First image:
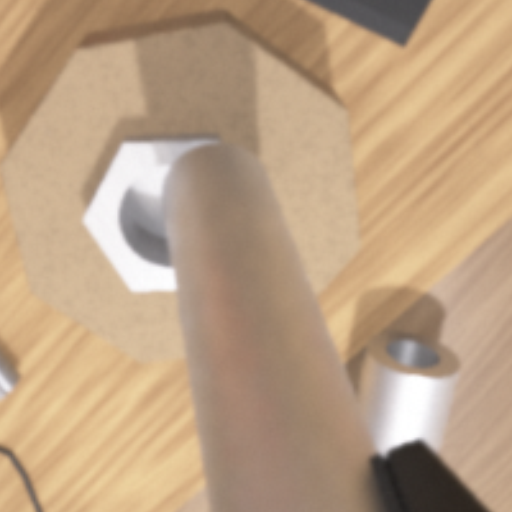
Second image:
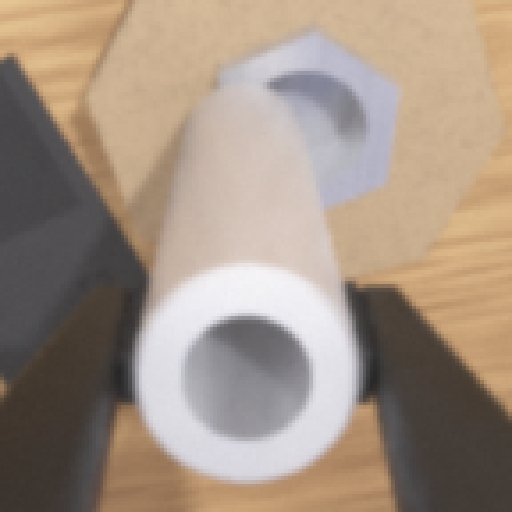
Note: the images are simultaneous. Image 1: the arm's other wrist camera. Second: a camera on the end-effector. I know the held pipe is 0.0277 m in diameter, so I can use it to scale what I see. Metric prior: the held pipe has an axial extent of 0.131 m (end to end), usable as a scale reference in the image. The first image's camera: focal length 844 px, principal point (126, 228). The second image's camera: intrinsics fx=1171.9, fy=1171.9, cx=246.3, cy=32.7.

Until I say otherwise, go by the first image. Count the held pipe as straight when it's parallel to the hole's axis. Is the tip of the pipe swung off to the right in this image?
No.
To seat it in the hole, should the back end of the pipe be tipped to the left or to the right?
left
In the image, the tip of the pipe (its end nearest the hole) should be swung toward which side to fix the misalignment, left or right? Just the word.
right
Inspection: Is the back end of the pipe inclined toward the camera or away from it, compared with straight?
The back end is inclined 9° away from the camera.
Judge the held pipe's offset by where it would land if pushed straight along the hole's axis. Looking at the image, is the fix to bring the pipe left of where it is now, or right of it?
The fix is to bring it left.
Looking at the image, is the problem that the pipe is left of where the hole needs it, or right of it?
It's right of it.
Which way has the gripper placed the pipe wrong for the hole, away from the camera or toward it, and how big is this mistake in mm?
Toward the camera, 9.4 mm.
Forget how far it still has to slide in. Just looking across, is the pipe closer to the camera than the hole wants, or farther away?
closer
